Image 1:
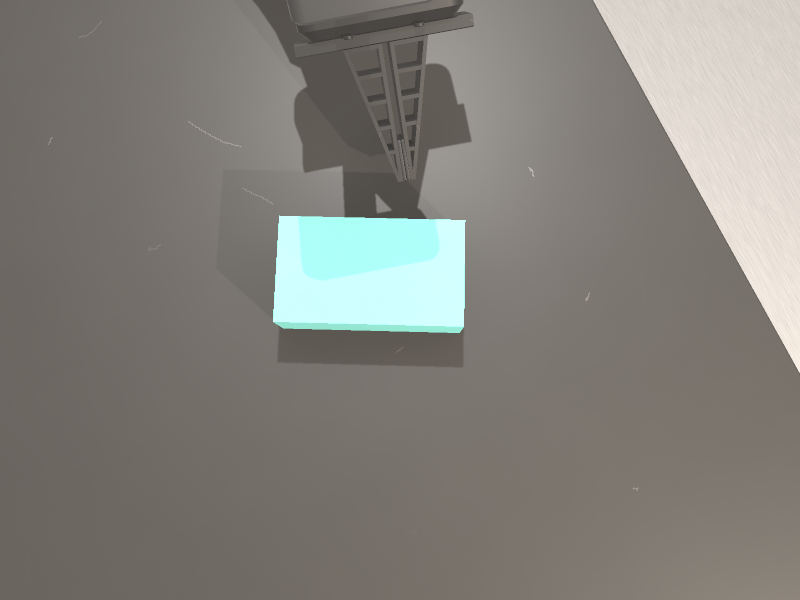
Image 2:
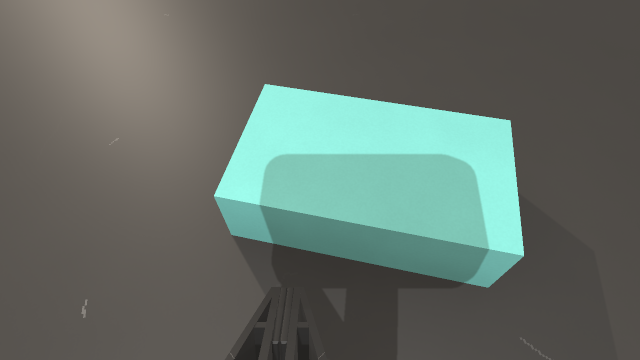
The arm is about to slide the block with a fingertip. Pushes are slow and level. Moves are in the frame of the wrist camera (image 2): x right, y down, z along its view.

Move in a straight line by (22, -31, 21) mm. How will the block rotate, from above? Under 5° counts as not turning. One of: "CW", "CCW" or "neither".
neither
